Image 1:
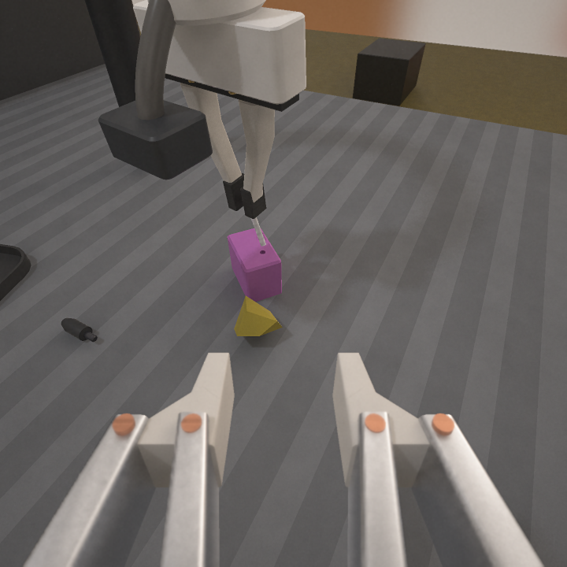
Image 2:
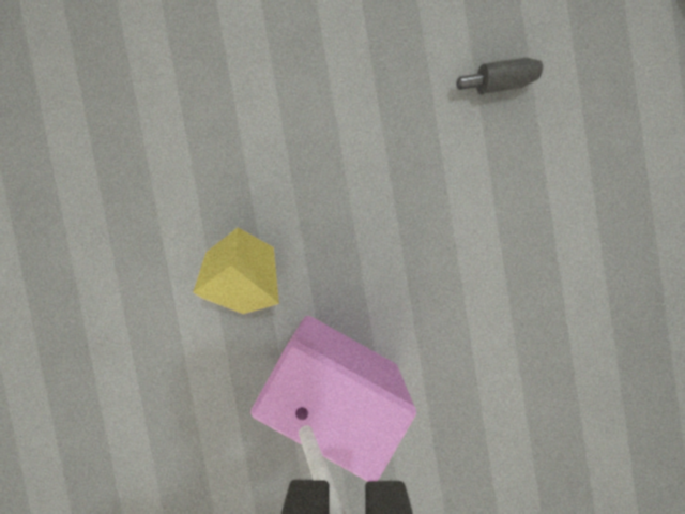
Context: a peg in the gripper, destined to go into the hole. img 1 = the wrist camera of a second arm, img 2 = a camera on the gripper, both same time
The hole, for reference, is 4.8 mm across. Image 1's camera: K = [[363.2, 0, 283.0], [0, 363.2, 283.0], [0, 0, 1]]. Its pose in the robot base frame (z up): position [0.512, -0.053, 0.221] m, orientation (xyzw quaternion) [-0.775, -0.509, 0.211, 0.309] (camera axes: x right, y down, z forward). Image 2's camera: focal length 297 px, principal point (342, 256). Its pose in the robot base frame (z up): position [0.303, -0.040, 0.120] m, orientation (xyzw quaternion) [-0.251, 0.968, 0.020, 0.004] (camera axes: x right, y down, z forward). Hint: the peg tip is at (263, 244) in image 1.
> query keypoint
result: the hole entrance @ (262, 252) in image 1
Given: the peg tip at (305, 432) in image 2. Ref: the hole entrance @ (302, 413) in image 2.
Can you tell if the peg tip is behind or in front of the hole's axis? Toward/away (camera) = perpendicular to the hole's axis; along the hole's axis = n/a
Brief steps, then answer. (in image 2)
Image 2: tip at (305, 432), hole at (302, 413)
Image 1: tip at (263, 244), hole at (262, 252)
Let g be the gap along the axis, d the offset away from image 2's camera, and s the offset to the right in image 2
s ≈ 2.8 mm
In image 2 it looks 5.1 mm out along the axis: 0.51 g + 0.86 d - 0.02 s = 5.1
In image 1 it looks 6.2 mm out along the axis: 0.75 g + 0.36 d + 0.55 s = 6.2
Solving: g = 4.7 mm, d = 3.2 mm
=> Behind

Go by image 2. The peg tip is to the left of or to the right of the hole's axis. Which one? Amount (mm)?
2.8 mm right

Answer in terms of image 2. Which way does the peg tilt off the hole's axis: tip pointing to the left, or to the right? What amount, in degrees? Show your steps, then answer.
Tip at (305, 432)
30 mm back along its center line: (332, 505)
If it were straight, that would be at (287, 510)
The difference has a component of 42.8 px to the right
At about 4.1 px/mm, that's 42.8 / 4.1 = 10.4 mm
Its back end leans asin(10.4 / 30) = 20° that way, so its tip points to the left
=> 20 degrees left
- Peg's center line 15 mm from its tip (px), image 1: (257, 229)
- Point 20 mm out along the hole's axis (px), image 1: (261, 233)
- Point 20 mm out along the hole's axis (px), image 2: (291, 452)
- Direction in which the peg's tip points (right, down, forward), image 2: [-0.34, -0.05, 0.94]
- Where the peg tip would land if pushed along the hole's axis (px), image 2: (307, 423)
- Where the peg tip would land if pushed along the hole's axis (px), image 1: (263, 249)
